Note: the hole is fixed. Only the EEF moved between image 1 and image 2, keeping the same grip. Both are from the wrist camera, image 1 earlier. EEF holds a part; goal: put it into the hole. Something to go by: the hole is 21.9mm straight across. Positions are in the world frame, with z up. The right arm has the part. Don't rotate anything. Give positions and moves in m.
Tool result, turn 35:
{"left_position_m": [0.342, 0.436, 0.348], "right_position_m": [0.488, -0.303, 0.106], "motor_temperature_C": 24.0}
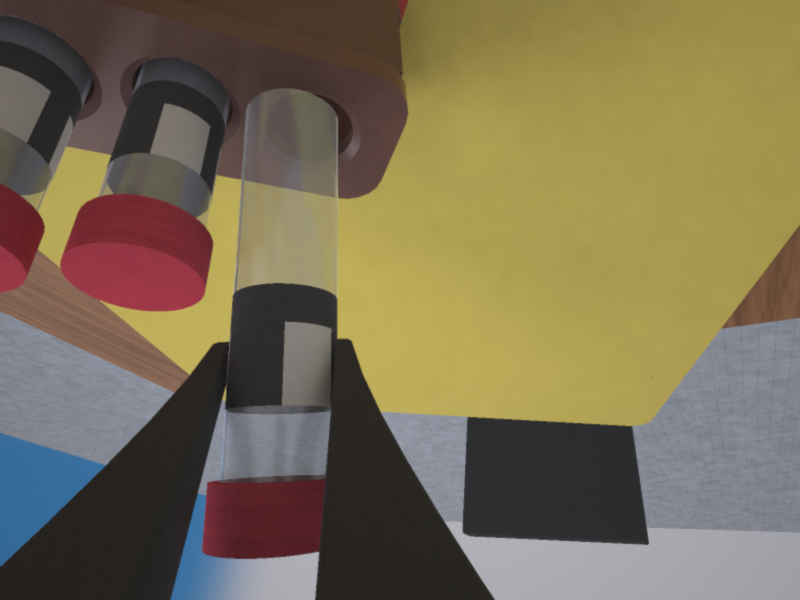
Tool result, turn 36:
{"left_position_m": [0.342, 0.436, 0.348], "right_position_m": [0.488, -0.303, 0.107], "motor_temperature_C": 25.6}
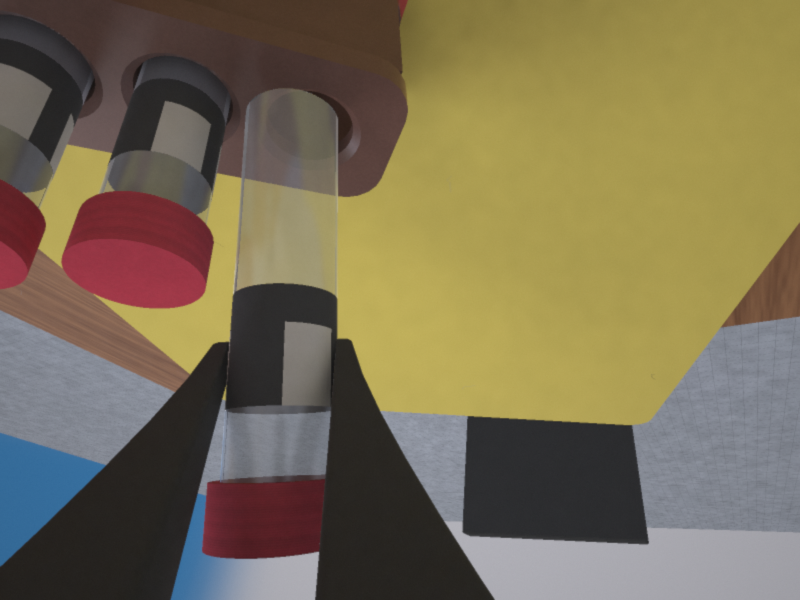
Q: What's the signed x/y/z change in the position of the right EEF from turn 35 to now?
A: [0.000, 0.000, 0.001]
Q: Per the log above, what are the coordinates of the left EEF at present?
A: [0.342, 0.436, 0.348]
